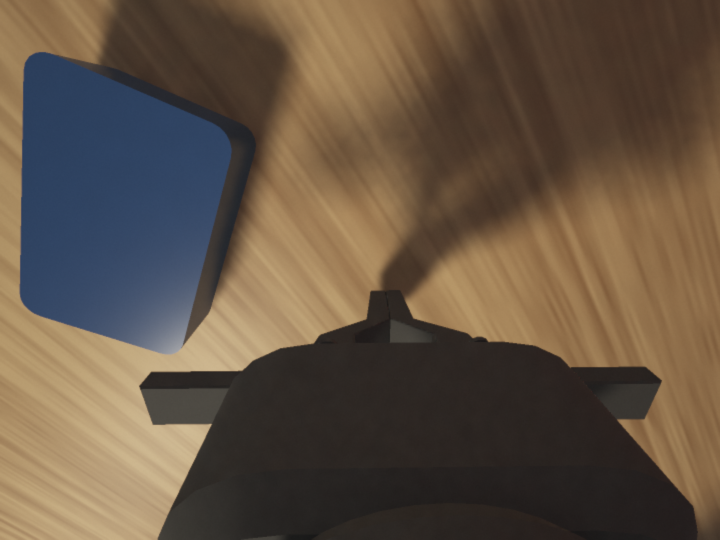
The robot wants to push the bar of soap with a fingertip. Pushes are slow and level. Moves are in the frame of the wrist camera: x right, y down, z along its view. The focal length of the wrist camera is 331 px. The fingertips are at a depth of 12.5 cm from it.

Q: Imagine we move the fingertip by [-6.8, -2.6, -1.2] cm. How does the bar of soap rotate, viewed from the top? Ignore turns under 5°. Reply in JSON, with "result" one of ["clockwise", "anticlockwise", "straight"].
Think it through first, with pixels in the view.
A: The push goes from [385, 304] to [187, 231].
In the view, it goes mostly left.
The center of mass is at [140, 220]. Projected to the push's height, it's at [152, 215].
The push's line passes through the center of mass.
Pushing left, through the center of mass, slides it with almost no turn.
Answer: {"result": "straight"}

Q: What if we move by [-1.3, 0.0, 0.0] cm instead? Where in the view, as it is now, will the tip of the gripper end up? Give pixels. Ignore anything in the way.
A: [349, 304]
